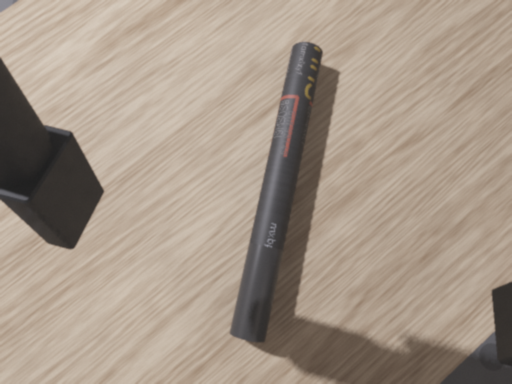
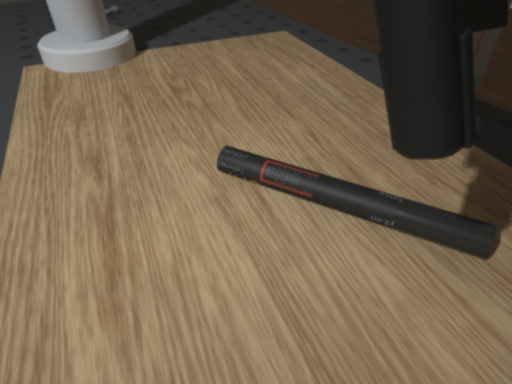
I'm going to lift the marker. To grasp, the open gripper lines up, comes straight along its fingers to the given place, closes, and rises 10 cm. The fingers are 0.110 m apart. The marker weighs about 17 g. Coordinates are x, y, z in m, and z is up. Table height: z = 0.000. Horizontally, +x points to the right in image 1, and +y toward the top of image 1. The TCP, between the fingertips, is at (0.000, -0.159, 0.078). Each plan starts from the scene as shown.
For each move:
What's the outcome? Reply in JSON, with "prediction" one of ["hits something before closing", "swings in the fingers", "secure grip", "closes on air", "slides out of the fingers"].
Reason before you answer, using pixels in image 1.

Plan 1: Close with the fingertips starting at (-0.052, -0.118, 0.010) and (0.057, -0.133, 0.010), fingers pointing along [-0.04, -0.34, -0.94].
Open fingertips: (162, 176) and (397, 206)
Their height above the table: 0.010 m
Way in: clear.
The fingers overlap it by 0.009 m from their tips.
Width at the pads: 0.016 m
Once gripped, the pads press on it about 10° from head-on.
Weight: about 17 g
Center of mass: (279, 184)
The pads can hold that.
Answer: {"prediction": "secure grip"}

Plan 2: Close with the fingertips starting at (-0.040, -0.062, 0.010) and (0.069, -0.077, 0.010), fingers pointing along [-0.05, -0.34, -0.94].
Open fingertips: (191, 65) and (413, 93)
Their height above the table: 0.010 m
Way in: clear.
The fingers overlap it by 0.009 m from their tips.
Width at the pads: 0.015 m
Once gripped, the pads press on it about 5° from head-on.
Weight: about 17 g
Center of mass: (279, 184)
The pads can hold that.
Answer: {"prediction": "secure grip"}

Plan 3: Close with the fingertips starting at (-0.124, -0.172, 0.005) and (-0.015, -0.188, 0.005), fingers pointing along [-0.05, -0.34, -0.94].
Open fingertips: (1, 293) and (239, 332)
Their height above the table: 0.005 m
Way in: a finger hits the marker at (254, 305).
Answer: {"prediction": "hits something before closing"}

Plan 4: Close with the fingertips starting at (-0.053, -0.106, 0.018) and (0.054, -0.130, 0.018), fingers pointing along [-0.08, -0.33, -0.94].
Open fingertips: (156, 146) and (396, 199)
Their height above the table: 0.018 m
Way in: clear.
The fingers overlap it by 0.001 m from their tips.
They meet a corner or a slope.
That's too steep for friction to hold.
Answer: {"prediction": "slides out of the fingers"}

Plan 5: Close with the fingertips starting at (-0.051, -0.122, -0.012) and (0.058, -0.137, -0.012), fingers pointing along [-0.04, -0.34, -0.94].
Open fingertips: (174, 193) and (383, 220)
Their height above the table: -0.012 m
Way in: a finger hits the table at (160, 159).
Answer: {"prediction": "hits something before closing"}
